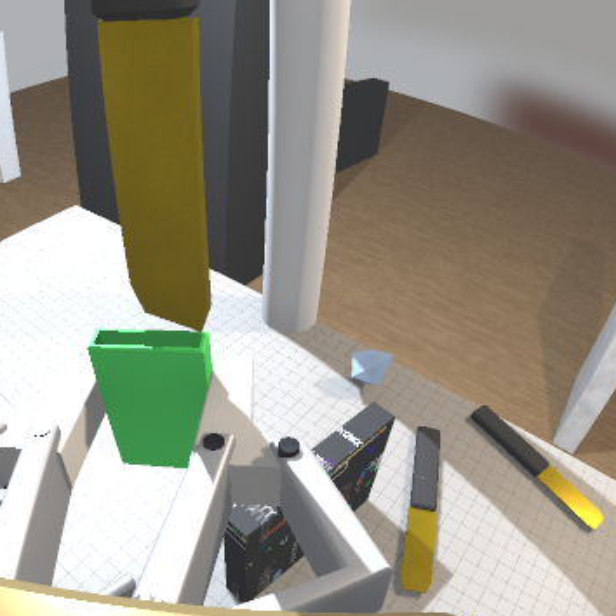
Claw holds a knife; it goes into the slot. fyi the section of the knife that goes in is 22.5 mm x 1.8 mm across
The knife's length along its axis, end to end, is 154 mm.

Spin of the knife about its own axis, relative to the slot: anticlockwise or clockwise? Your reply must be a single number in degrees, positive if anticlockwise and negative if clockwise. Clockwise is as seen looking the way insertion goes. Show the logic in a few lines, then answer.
Across its tip, its midline runs from (145, 311) to (201, 331)
Matched to the slot, that would run from (139, 319) to (207, 322)
So it's rolled about 24° clockwise
Final answer: -24
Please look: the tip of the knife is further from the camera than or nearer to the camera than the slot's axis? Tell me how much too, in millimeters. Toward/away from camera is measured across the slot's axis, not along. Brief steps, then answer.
Tip at (172, 320), slot at (147, 338)
Gap along the axis ≈ 0.2 mm
Pushed straight in, it lands at (173, 321)
Its miss has a component of 12.5 px further from the camera
Scale that way ≈ 2.58 px/mm
Offset = 12.5 / 2.58 = 4.8 mm
Final answer: further, 4.8 mm
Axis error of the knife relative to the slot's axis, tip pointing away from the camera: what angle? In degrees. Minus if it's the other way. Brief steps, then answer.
If it were straight, the knife would be seen about 53° from end-on
It's seen about 53° from end-on
Its back end leans 53 - 53 = 0°
Final answer: 0
